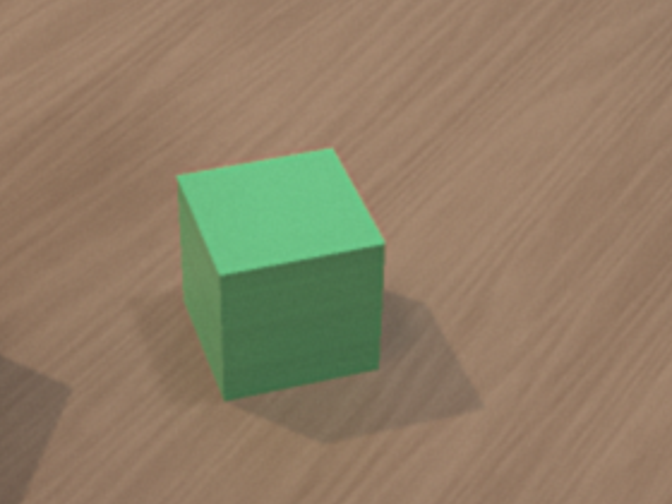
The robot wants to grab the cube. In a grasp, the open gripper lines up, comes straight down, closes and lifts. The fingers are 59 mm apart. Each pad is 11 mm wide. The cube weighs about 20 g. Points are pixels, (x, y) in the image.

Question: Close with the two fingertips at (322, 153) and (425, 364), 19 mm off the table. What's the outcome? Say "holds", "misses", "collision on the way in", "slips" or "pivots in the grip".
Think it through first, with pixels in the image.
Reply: Way in: clear.
The fingers overlap it by 9 mm from their tips.
Width at the pads: 27 mm
Once gripped, the pads press on it head-on.
Weight: about 20 g
Center of mass: (278, 273), 13 mm horizontally from the middle of where it's gripped
The pads can hold that.
Answer: holds
